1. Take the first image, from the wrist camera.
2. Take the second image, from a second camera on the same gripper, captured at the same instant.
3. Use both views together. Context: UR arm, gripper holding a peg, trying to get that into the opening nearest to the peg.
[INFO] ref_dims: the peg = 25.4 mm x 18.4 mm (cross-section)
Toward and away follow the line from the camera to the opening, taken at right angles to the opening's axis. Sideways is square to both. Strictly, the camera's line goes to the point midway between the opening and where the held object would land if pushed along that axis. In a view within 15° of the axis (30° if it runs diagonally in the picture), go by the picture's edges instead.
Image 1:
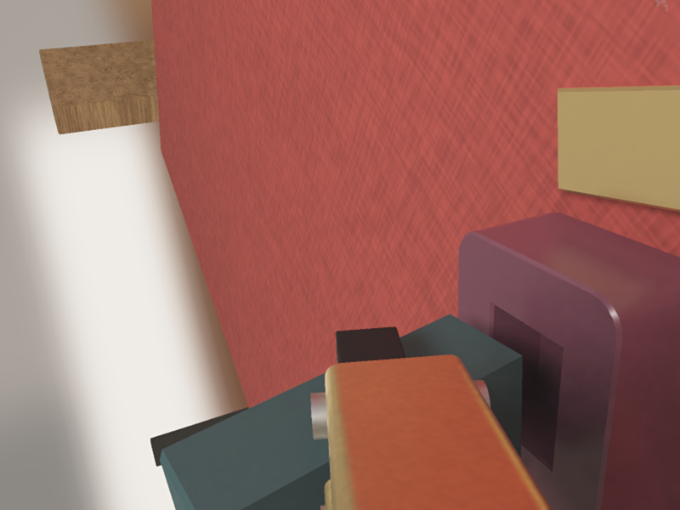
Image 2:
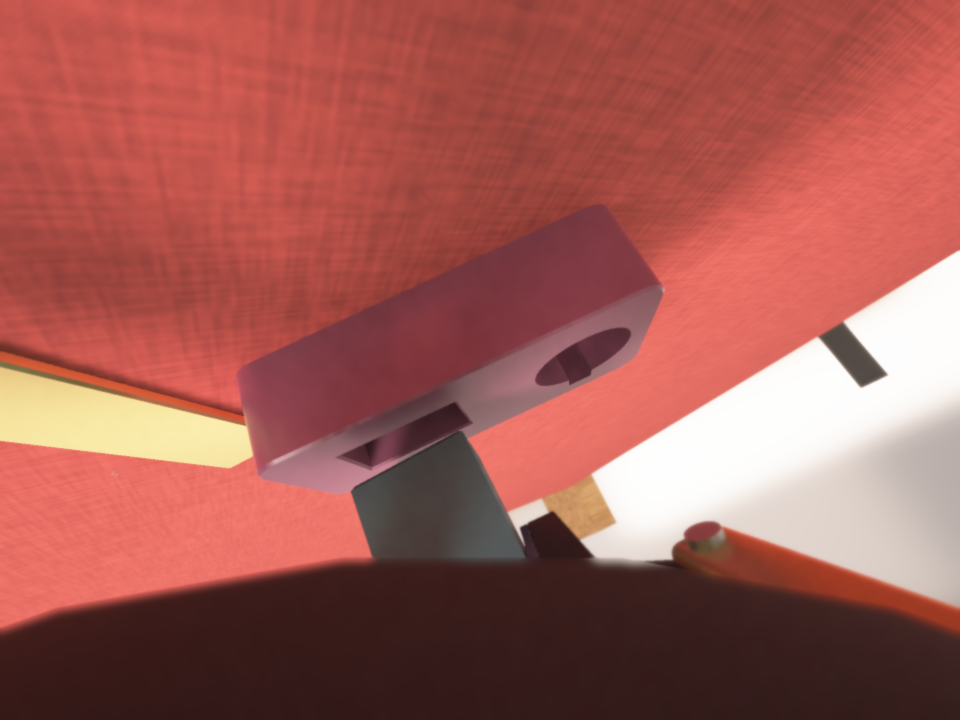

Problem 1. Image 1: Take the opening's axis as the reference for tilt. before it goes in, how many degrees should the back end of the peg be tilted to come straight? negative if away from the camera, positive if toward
-3°
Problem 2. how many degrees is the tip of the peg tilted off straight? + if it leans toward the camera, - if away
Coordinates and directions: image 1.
-3°
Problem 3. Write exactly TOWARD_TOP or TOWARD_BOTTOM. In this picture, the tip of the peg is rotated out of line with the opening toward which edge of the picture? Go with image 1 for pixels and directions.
TOWARD_TOP
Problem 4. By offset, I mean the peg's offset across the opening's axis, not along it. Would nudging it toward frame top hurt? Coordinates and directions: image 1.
Yes
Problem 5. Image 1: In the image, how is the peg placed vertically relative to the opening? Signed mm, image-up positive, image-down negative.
+1.5 mm
